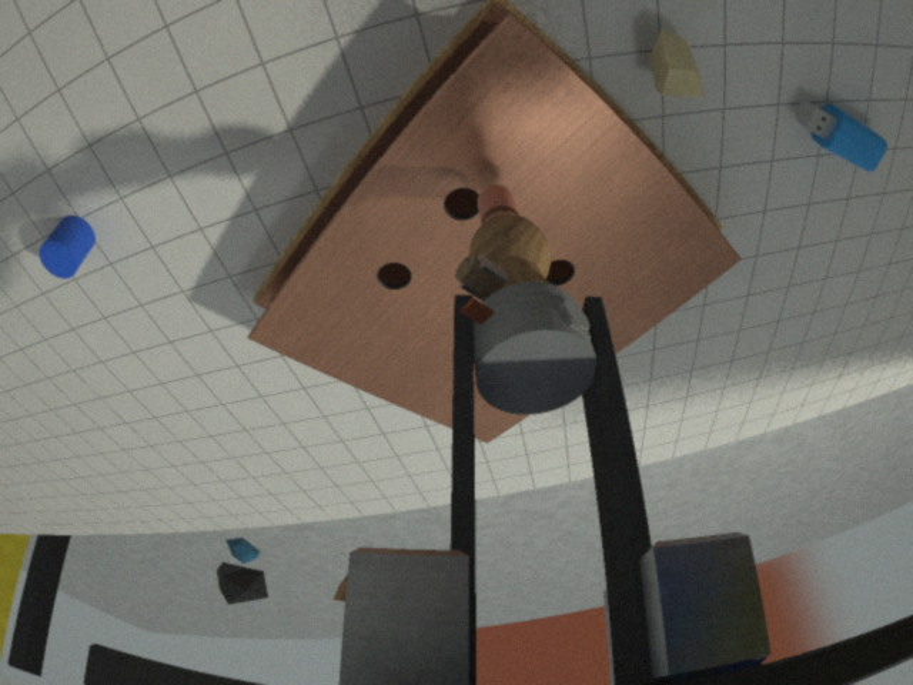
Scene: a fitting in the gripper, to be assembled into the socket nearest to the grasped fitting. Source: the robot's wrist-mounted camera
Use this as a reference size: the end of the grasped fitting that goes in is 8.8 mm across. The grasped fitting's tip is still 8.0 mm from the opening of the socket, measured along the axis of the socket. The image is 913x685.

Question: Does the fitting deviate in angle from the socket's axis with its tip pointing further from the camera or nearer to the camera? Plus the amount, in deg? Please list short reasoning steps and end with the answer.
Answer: Tip at (495,200)
50 mm back along its center line: (530,344)
If it were straight, that would be at (534,355)
The difference has a component of 10.9 px nearer to the camera
At about 4.01 px/mm, that's 10.9 / 4.01 = 2.7 mm
Its rear end leans asin(2.7 / 50) = 3° that way, so its tip points further from the camera
Answer: further, 3°
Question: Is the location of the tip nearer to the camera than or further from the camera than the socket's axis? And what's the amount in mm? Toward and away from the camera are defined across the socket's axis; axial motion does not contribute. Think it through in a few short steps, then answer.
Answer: Tip at (495,200), socket at (462,204)
Gap along the axis ≈ 8.0 mm
Pushed straight in, it lands at (491,184)
Its miss has a component of 13.7 px nearer to the camera
Scale that way ≈ 3.35 px/mm
Offset = 13.7 / 3.35 = 4.1 mm
Answer: nearer, 4.1 mm
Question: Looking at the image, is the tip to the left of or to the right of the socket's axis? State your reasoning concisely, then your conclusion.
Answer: Tip at (495,200), socket at (462,204)
Gap along the axis ≈ 8.0 mm
Pushed straight in, it lands at (491,184)
Its miss has a component of 32.0 px to the right
Scale that way ≈ 3.93 px/mm
Offset = 32.0 / 3.93 = 8.1 mm
Answer: right
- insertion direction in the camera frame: [-0.07, -0.72, 0.69]
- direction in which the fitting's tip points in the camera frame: [-0.05, -0.68, 0.73]
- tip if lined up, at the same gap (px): (465,221)
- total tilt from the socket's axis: 3°
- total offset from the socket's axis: 9.1 mm
